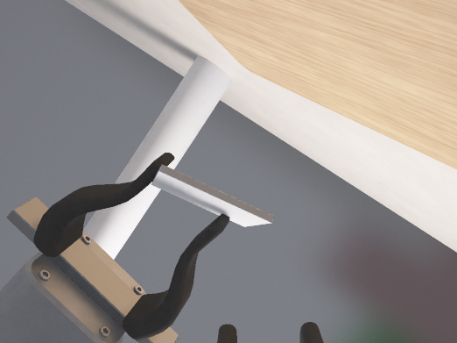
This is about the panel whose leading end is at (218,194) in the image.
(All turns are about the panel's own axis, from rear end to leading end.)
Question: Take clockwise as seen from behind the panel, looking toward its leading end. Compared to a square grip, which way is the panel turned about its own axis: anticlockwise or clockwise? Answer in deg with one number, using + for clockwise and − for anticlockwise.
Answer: 23

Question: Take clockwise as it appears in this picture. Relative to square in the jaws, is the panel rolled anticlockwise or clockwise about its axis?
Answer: anticlockwise

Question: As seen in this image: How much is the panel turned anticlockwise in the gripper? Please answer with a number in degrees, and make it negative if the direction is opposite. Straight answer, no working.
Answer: 23

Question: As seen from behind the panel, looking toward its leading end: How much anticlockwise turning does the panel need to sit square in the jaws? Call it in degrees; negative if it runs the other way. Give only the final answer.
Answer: 23
